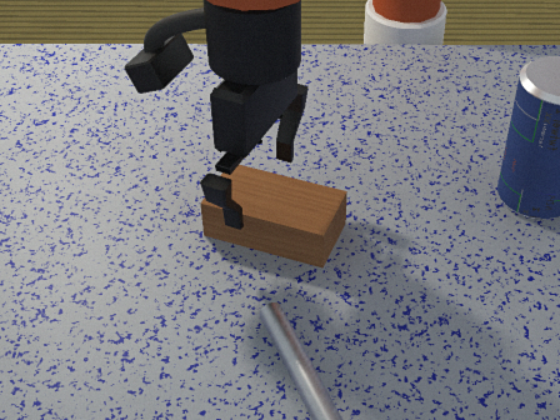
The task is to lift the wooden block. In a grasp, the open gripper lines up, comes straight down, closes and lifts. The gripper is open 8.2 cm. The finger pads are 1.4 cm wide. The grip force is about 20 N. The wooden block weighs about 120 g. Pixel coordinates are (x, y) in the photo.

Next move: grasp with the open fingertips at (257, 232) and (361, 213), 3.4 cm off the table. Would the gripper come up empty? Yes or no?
Yes
